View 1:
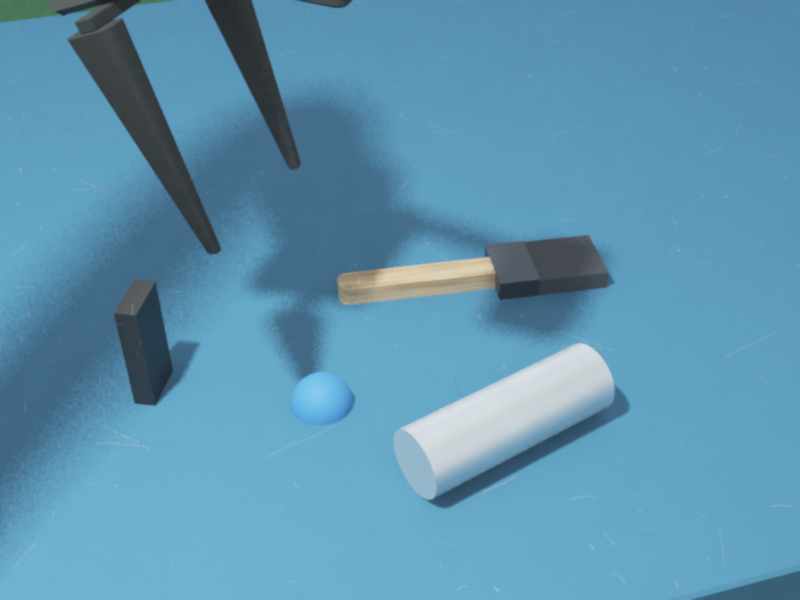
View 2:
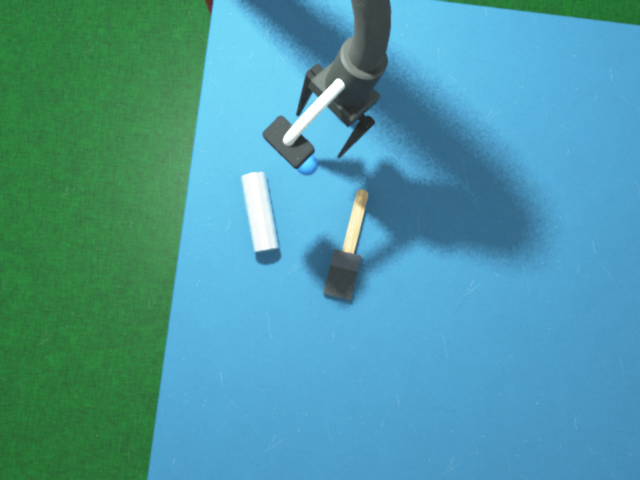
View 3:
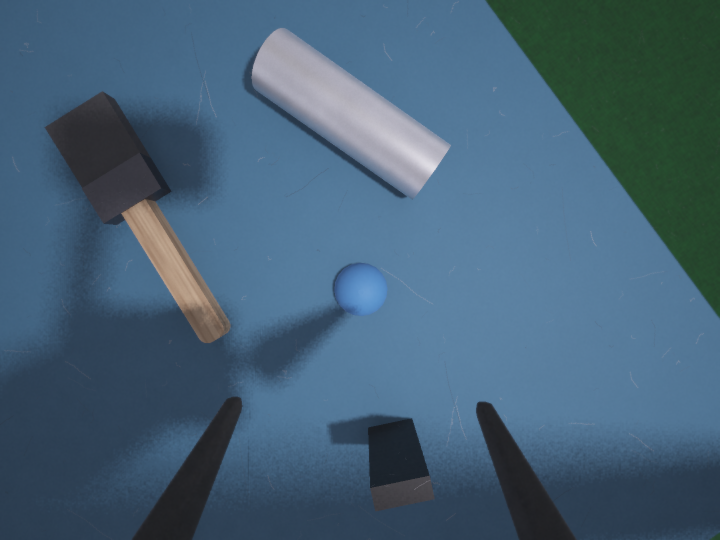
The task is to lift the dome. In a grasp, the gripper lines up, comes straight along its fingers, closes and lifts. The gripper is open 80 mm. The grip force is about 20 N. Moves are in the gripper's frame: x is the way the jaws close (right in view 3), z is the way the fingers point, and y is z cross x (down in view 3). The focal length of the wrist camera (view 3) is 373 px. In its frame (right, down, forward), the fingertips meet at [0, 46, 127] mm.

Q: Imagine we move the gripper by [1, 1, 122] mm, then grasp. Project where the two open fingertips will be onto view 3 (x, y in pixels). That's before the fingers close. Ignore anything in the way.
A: [300, 268] and [425, 271]

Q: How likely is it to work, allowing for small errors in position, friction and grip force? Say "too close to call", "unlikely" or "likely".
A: unlikely

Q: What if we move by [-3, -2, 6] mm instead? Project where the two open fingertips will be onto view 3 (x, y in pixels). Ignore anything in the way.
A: [237, 385] and [462, 390]

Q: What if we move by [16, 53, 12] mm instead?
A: [302, 480] and [490, 484]
